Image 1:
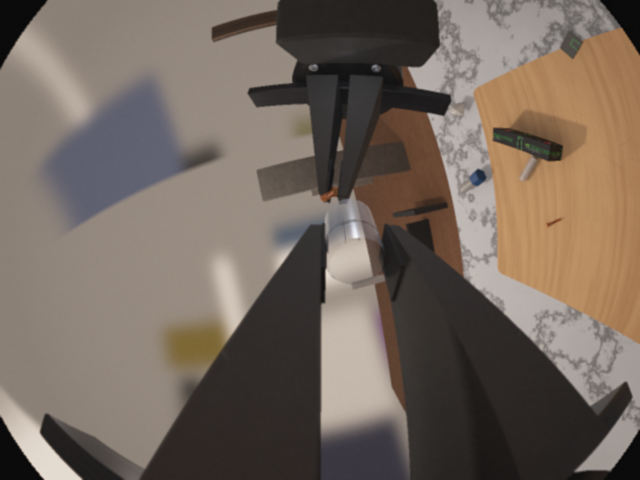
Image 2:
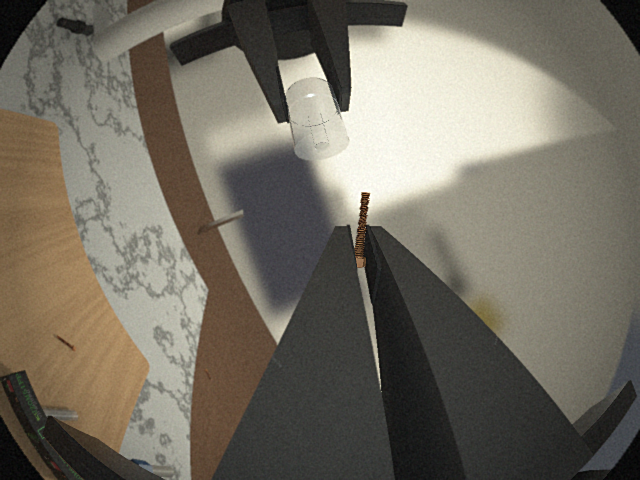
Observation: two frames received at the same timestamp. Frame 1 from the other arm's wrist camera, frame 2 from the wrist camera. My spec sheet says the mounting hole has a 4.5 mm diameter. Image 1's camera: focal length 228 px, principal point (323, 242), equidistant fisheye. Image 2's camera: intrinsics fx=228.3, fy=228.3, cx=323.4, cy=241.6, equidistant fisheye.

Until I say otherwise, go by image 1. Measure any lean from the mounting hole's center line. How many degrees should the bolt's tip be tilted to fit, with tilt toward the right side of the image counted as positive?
16°
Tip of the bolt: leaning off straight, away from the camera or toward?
Toward
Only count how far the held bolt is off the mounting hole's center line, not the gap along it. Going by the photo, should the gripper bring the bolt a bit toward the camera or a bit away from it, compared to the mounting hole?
A bit away from the camera, 1.6 mm.
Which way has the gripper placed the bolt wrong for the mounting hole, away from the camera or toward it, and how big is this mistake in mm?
Toward the camera, 1.6 mm.
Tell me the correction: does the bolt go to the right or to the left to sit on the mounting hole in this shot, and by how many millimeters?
To the right, 8.9 millimeters
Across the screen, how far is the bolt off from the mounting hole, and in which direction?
8.9 mm to the left
